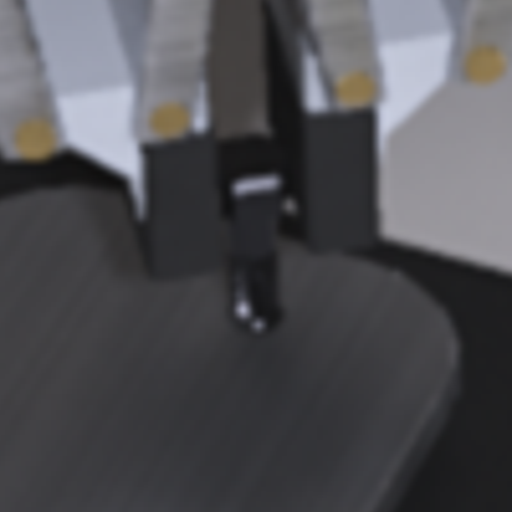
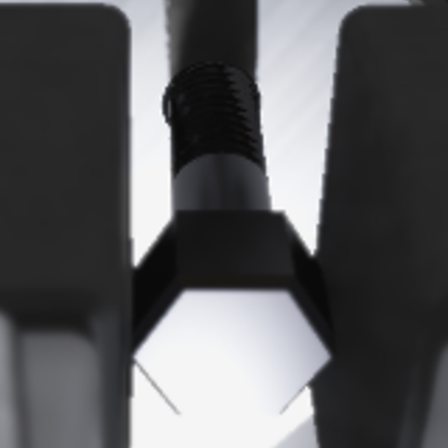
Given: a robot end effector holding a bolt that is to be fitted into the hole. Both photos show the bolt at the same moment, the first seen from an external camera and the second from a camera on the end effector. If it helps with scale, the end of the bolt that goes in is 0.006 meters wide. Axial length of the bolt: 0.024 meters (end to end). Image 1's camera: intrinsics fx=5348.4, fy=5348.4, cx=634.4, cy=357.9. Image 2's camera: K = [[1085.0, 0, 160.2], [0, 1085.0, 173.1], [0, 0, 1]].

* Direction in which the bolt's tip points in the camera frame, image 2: [0.00, -0.57, 0.82]
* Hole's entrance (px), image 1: (255, 313)
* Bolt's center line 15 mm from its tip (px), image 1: (250, 216)
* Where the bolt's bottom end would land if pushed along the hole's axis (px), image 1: (255, 310)
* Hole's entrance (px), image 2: (211, 105)
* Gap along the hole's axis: 0.1 mm
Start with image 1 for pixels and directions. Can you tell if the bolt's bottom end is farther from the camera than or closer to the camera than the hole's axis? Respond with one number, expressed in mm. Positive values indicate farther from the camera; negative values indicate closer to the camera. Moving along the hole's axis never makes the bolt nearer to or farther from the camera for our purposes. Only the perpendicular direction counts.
0.6
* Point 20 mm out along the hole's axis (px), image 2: (226, 306)
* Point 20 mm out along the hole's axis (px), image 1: (249, 188)
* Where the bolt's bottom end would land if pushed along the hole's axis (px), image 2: (212, 97)
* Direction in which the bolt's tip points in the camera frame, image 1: [-0.01, 0.72, 0.70]
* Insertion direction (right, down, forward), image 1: [-0.01, 0.72, 0.70]
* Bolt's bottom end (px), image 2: (212, 98)
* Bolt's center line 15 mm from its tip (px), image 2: (223, 239)
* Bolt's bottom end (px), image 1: (255, 309)
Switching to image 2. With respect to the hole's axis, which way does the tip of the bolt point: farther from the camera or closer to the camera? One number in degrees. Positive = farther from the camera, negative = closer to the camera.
0
